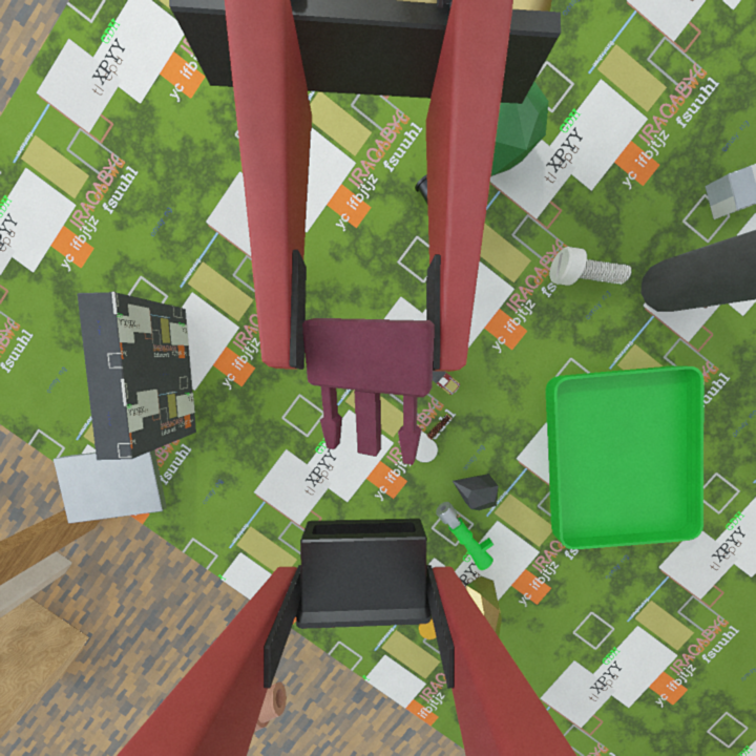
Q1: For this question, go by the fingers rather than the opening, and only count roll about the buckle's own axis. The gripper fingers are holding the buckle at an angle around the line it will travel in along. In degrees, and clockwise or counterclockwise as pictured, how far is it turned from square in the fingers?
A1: 22.3 degrees, clockwise
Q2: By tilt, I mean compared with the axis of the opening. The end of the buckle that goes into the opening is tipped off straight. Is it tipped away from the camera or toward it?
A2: away
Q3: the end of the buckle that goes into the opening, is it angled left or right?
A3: right
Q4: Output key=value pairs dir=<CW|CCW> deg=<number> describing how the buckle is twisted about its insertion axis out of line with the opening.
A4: dir=CW deg=22.8
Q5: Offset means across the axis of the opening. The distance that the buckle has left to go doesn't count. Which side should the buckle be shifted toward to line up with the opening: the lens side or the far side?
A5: the far side
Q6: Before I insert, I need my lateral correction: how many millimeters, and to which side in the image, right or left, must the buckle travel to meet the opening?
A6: 1 mm, left
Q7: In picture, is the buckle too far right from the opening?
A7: Yes
